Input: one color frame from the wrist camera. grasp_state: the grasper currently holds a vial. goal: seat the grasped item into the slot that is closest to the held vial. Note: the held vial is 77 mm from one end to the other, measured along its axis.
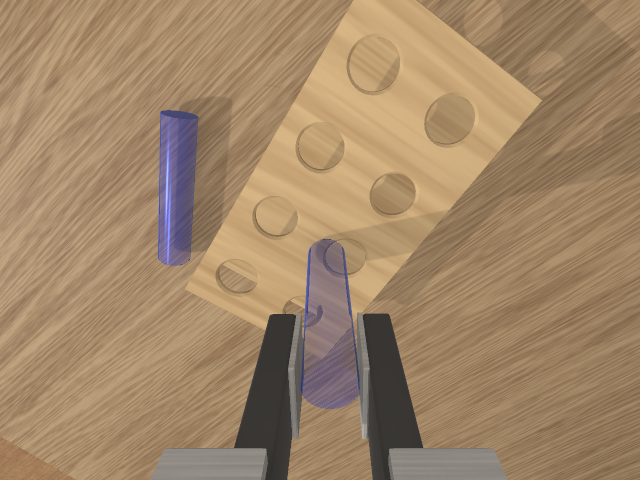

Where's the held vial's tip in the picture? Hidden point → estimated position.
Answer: [326, 254]
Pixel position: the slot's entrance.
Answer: [345, 258]
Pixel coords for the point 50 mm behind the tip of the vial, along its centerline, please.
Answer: [328, 324]
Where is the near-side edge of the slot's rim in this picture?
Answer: [345, 240]
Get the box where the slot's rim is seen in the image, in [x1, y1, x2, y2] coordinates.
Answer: [325, 240, 366, 276]
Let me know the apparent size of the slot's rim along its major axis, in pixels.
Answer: 41 px
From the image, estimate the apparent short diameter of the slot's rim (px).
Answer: 36 px
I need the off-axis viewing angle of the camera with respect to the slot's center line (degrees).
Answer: 29°
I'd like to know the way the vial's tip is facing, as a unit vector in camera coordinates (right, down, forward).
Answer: [-0.01, -0.44, 0.90]
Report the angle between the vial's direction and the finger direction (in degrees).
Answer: 5°
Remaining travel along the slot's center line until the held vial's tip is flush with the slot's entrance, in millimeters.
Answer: 1.6 mm
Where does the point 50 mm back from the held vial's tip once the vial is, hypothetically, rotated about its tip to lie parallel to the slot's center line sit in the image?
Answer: [324, 324]
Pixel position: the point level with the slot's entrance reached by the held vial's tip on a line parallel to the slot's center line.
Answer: [326, 252]
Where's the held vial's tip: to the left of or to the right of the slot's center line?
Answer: left
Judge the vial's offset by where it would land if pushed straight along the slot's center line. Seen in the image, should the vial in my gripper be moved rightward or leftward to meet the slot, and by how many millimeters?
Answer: Rightward, 8.6 mm
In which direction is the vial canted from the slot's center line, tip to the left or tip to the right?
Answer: left
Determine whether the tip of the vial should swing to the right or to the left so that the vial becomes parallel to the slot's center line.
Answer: right
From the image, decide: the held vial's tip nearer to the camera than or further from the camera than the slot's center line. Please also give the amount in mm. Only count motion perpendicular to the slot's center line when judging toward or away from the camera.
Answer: nearer, 3.4 mm
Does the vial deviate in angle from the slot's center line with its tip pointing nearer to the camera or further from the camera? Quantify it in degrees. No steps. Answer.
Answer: 0°
